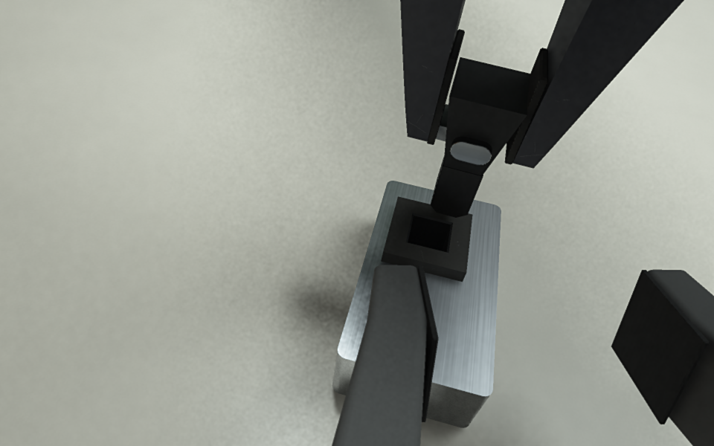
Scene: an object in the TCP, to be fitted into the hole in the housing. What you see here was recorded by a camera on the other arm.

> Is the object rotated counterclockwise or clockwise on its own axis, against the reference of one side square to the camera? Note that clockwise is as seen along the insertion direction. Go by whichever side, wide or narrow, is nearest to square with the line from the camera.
Counterclockwise
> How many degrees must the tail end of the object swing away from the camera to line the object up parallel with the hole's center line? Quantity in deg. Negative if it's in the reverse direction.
3.1
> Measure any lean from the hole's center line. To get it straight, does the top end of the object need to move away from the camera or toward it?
Away
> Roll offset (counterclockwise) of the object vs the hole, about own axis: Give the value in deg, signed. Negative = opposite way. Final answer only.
-2.0
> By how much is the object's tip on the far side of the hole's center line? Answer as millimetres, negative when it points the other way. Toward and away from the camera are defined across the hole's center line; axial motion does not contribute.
10.1
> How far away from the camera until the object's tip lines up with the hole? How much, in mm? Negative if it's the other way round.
-10.1
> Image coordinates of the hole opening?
x=430, y=232
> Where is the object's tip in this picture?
x=447, y=208
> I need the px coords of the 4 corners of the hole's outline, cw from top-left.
x=413, y=214, x=451, y=223, x=447, y=251, x=407, y=241
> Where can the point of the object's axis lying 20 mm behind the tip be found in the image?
x=463, y=163
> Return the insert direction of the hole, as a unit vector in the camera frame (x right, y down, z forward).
[-0.10, 0.68, 0.73]
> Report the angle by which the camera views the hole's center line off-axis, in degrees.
44.4 degrees
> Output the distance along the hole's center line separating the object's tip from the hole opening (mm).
3.0 mm
